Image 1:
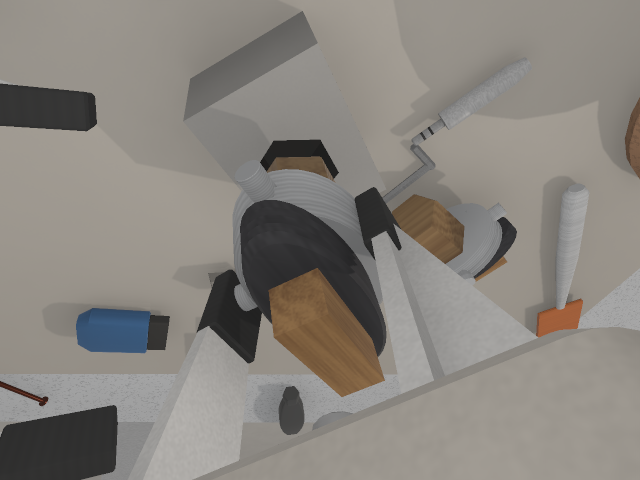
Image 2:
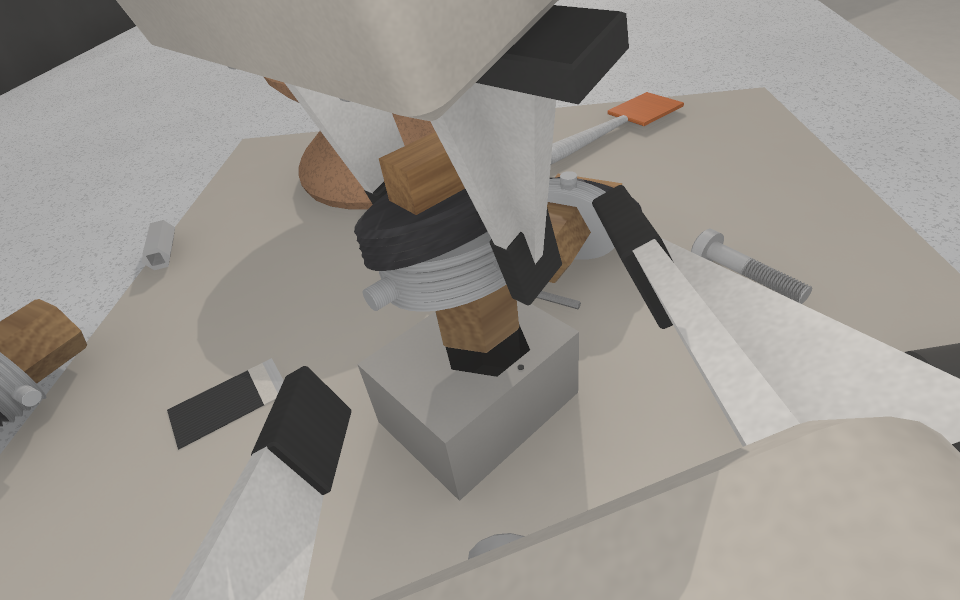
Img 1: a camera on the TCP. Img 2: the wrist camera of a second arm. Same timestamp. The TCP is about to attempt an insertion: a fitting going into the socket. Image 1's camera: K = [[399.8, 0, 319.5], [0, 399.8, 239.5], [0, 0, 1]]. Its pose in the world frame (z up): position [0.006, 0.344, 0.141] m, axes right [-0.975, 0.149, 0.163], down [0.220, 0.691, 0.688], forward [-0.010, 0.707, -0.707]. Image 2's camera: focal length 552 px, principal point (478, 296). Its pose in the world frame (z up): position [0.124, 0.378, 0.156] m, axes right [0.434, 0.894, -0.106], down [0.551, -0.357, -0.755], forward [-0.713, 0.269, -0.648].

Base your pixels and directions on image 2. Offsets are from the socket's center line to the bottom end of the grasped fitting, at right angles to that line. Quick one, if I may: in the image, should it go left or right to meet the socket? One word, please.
right
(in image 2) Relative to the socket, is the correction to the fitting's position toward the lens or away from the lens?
Away from the lens
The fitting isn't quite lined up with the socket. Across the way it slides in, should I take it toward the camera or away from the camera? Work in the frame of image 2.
away
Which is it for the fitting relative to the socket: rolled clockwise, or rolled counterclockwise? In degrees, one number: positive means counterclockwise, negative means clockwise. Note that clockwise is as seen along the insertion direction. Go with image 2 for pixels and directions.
-1
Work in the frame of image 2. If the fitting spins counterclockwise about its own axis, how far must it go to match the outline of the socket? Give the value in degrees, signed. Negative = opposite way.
1
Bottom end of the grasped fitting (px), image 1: (296, 187)
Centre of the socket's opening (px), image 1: (296, 174)
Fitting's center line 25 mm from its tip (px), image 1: (309, 243)
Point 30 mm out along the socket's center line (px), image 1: (308, 235)
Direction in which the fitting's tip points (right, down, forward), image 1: [-0.18, -0.68, 0.71]
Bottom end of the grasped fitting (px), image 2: (477, 324)
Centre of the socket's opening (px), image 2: (485, 343)
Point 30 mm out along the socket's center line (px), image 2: (475, 269)
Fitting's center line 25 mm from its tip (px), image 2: (466, 258)
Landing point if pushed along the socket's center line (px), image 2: (480, 347)
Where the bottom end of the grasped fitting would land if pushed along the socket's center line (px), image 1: (292, 169)
